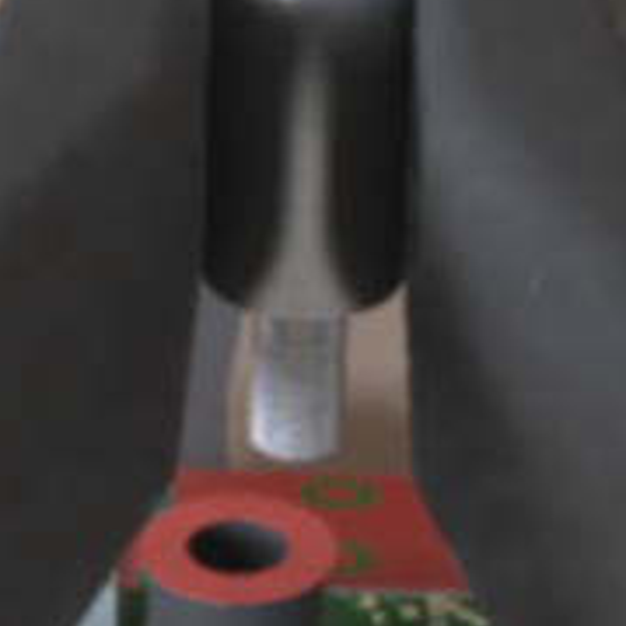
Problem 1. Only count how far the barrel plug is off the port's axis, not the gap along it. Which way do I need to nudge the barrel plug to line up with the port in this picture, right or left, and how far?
Left, 3.2 mm

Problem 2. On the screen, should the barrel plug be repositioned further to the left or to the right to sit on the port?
It should be repositioned further to the left.

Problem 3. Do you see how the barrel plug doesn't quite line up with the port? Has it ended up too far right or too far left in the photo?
It's ended up too far right.
